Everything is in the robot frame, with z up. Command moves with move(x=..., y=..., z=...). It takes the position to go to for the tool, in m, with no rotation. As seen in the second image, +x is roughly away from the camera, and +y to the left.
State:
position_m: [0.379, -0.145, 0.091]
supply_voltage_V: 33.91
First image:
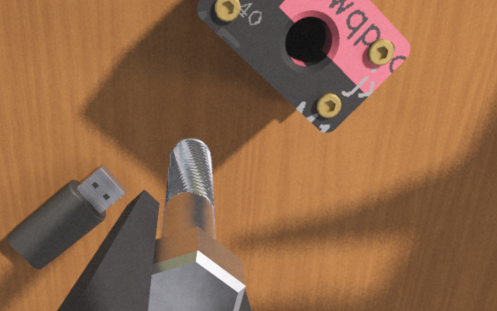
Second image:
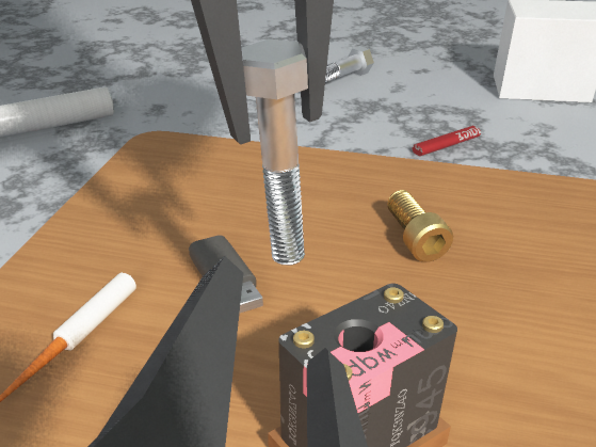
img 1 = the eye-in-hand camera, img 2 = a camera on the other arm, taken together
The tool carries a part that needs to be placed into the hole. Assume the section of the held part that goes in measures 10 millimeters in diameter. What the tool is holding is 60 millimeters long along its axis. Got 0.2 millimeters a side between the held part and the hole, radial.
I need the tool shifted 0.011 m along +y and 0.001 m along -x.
move(x=0.378, y=-0.134, z=0.091)
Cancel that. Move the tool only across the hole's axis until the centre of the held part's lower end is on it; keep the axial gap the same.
move(x=0.346, y=-0.160, z=0.091)
